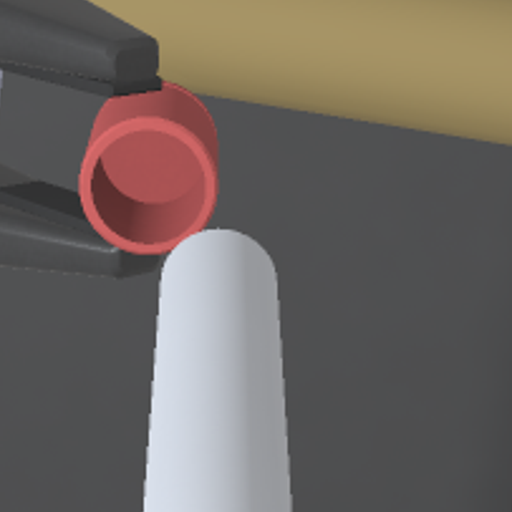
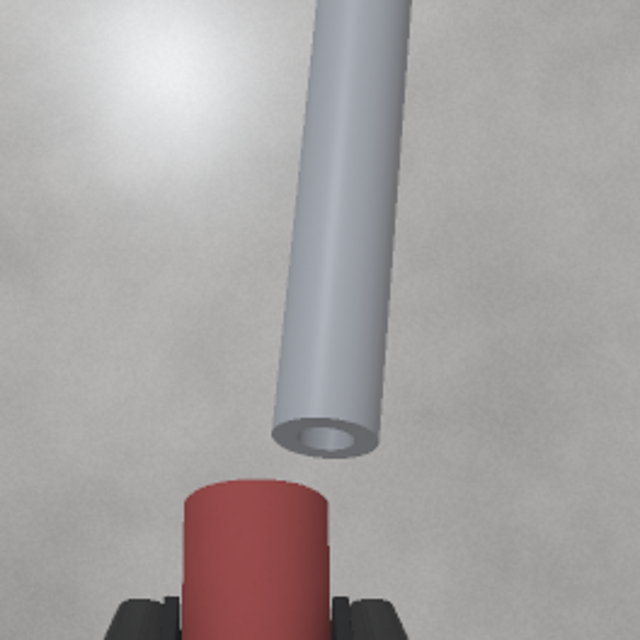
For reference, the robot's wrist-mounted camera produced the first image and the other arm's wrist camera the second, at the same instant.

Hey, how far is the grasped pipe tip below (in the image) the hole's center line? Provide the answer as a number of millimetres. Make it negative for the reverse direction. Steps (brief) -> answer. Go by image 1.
Tip at [218, 284], hole at [148, 187]
Gap along the axis ≈ 10.8 mm
Pushed straight in, it lands at [218, 258]
Its miss has a component of 70.9 px down in the image
Scale that way ≈ 8.54 px/mm
Offset = 70.9 / 8.54 = 8.3 mm
Final answer: 8.3
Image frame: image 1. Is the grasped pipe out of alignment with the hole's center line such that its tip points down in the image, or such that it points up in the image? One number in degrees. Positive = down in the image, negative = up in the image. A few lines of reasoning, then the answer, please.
Tip at [218, 284]
30 mm back along its center line: [218, 398]
If it were straight, that would be at [219, 370]
The difference has a component of 29.2 px down in the image
At about 9.78 px/mm, that's 29.2 / 9.78 = 3.0 mm
Its back end leans asin(3.0 / 30) = 6° that way, so its tip points up in the image
Final answer: -6
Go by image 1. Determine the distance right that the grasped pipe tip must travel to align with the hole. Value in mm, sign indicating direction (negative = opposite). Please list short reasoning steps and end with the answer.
Tip at [218, 284], hole at [148, 187]
Gap along the axis ≈ 10.8 mm
Pushed straight in, it lands at [218, 258]
Its miss has a component of 69.6 px right
Scale that way ≈ 8.66 px/mm
Offset = 69.6 / 8.66 = 8.0 mm
Final answer: -8.0
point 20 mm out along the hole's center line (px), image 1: [142, 231]
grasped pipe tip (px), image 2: [325, 439]
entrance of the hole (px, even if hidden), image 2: [256, 502]
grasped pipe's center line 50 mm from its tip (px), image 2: [356, 91]
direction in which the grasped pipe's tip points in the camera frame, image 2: [-0.10, 0.95, -0.30]
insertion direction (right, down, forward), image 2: [0.00, 0.95, -0.30]
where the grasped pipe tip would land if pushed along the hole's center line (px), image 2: [326, 524]
